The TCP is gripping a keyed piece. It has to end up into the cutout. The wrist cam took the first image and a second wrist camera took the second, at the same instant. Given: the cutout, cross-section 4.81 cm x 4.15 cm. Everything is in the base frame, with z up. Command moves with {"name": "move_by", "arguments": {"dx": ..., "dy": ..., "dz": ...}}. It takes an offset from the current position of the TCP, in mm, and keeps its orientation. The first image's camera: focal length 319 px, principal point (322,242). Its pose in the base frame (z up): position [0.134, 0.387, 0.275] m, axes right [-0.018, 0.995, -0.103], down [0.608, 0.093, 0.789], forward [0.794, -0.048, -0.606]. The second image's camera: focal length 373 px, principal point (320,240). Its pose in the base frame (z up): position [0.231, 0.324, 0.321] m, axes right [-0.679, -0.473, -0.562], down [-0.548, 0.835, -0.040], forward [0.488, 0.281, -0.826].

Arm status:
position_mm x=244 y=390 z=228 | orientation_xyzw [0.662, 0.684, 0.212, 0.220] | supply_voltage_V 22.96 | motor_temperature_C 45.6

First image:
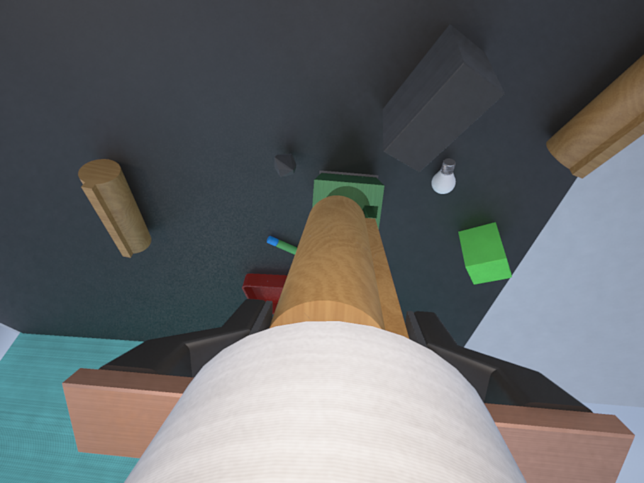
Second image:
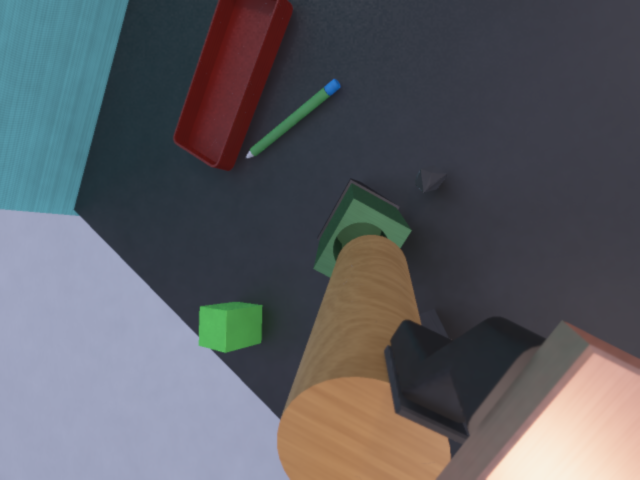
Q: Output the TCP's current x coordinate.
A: 244 mm

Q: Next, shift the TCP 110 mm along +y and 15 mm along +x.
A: {"name": "move_by", "arguments": {"dx": 15, "dy": 110, "dz": 0}}

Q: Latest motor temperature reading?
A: 45.6 C
